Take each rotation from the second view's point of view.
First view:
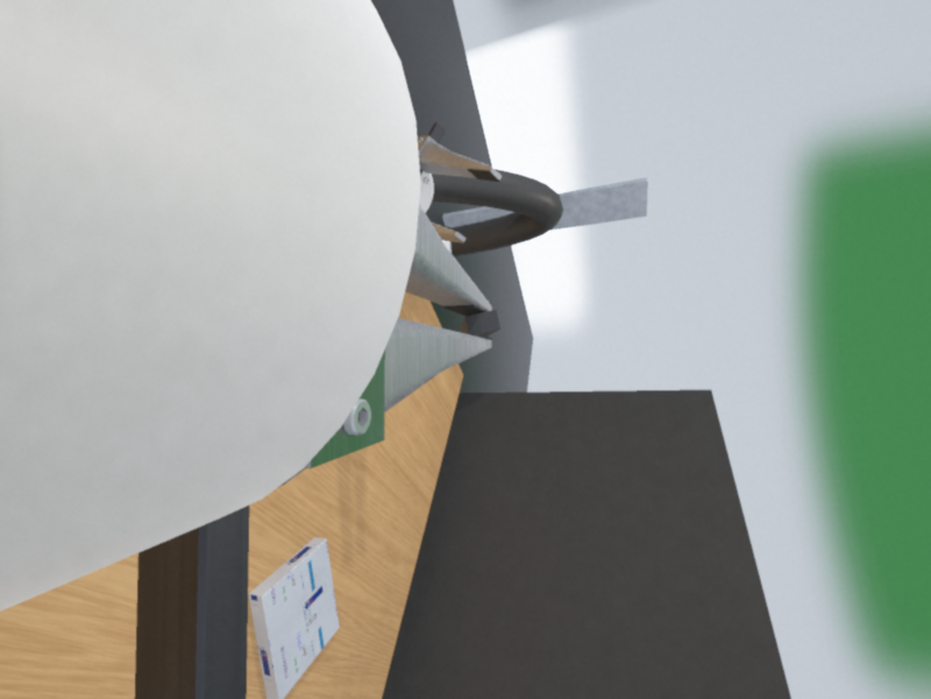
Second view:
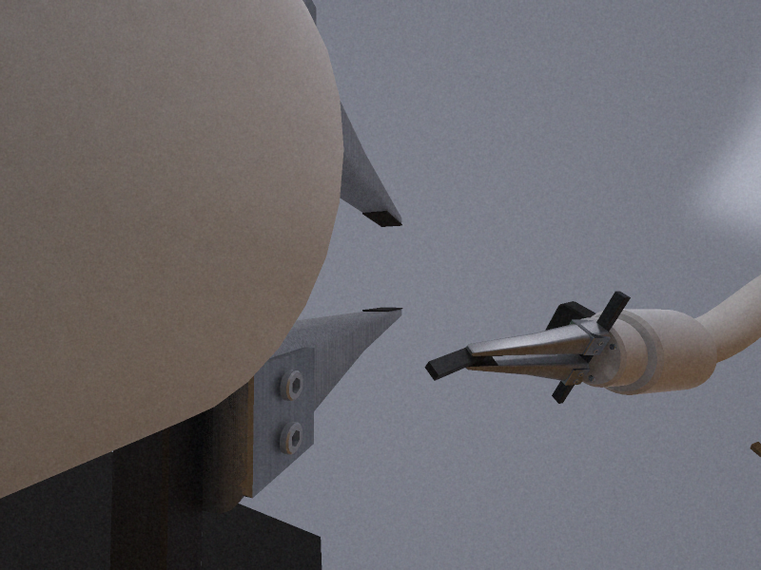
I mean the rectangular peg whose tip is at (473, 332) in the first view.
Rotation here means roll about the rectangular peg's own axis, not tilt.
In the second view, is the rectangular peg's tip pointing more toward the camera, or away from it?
Toward
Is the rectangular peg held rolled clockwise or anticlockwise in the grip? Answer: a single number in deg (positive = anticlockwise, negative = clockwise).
-13
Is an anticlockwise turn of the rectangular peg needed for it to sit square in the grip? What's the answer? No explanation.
Yes
